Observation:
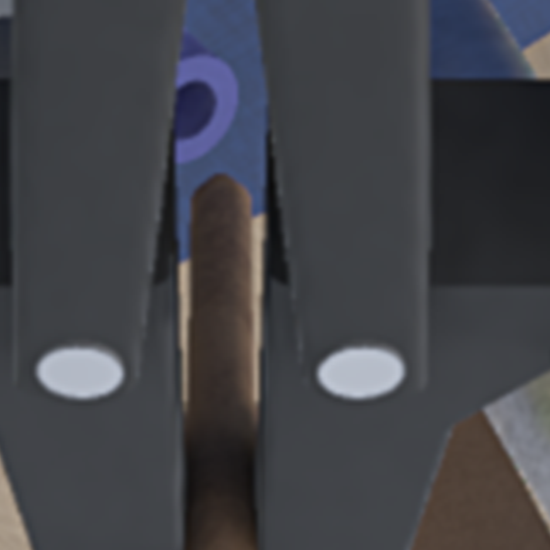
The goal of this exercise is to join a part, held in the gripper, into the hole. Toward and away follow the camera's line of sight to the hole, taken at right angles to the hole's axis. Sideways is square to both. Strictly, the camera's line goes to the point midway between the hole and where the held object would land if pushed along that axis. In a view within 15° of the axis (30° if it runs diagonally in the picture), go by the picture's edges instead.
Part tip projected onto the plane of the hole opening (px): x=190, y=154
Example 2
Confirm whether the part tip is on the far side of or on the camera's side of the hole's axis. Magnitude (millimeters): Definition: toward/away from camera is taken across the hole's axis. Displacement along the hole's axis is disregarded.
Far side, 3.4 mm
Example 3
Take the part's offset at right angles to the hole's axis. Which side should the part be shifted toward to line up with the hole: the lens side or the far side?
the lens side
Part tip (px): x=220, y=183
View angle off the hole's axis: 43 degrees
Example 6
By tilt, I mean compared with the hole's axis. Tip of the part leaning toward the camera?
No
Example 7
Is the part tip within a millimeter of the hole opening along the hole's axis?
No
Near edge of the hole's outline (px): x=171, y=93
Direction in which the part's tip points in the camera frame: [0.00, -0.77, 0.64]
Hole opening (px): x=189, y=110
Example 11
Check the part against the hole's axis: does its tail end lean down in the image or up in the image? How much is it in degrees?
Down, 24 degrees
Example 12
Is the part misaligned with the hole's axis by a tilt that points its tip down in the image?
No
